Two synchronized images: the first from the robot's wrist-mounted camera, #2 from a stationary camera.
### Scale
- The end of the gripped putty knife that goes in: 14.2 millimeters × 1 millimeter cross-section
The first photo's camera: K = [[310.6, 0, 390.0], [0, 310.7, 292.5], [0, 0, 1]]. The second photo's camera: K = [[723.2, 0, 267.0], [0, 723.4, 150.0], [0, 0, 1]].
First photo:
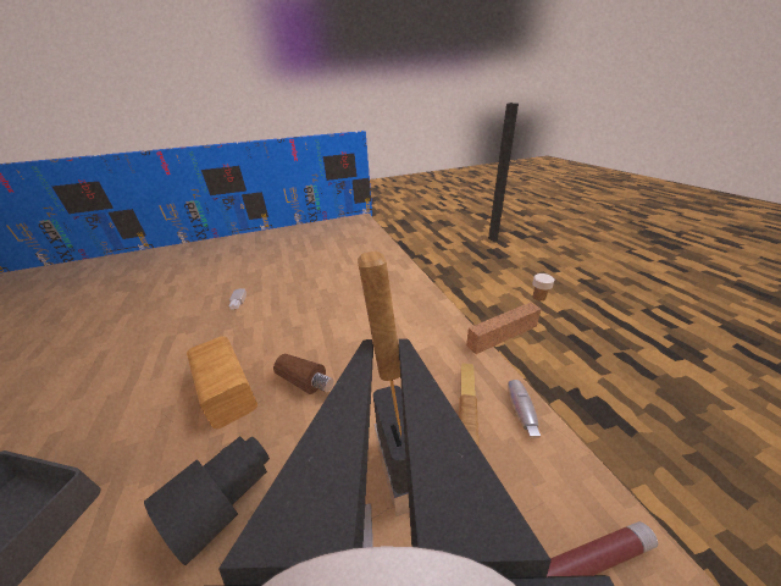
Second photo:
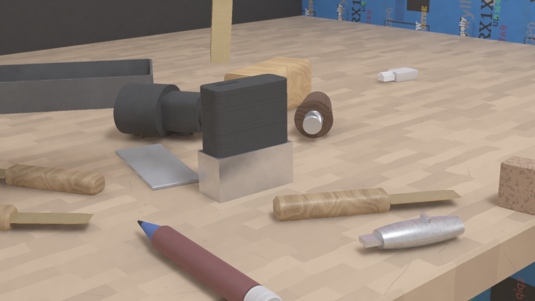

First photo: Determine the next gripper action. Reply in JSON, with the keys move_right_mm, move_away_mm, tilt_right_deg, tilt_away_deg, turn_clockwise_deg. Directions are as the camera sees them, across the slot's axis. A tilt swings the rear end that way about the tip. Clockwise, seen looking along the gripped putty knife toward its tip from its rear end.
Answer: {"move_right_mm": -2.6, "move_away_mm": 4.5, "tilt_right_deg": 4, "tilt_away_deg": -6, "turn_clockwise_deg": -5}
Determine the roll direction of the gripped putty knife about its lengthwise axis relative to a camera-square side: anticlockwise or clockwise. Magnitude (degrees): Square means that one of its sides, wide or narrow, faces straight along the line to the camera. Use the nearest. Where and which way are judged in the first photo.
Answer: 4° anticlockwise
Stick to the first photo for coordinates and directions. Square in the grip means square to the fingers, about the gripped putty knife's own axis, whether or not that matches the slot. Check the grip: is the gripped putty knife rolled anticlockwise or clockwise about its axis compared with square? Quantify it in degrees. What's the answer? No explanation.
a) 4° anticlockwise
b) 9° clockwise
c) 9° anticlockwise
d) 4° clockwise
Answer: c
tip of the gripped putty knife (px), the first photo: x=399, y=428
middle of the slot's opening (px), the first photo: x=395, y=435
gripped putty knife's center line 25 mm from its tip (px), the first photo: x=394, y=400
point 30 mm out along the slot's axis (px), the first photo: x=394, y=407
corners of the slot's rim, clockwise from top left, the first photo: x=390, y=425, x=394, y=424, x=401, y=445, x=397, y=446
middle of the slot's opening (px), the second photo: x=225, y=83
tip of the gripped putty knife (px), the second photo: x=219, y=63
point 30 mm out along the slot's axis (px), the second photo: x=224, y=37
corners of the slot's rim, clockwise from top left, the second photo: x=213, y=84, x=234, y=81, x=237, y=82, x=216, y=85
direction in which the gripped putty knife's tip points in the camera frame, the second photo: [-0.06, 0.98, 0.20]
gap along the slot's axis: 14 mm
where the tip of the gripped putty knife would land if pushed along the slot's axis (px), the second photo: x=220, y=84
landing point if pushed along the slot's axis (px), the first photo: x=400, y=440
